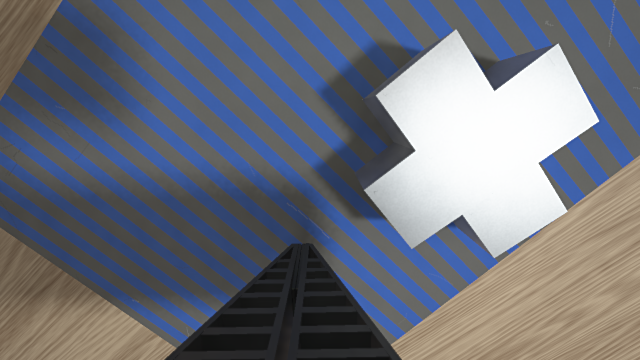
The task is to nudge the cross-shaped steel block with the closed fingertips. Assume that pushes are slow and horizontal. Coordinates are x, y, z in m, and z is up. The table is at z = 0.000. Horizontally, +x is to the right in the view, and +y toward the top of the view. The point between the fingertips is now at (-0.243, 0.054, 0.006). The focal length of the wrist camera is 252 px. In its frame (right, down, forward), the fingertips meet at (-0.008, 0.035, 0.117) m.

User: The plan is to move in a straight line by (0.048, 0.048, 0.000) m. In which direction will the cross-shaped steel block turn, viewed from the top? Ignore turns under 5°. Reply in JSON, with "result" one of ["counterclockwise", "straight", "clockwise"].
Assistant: {"result": "clockwise"}
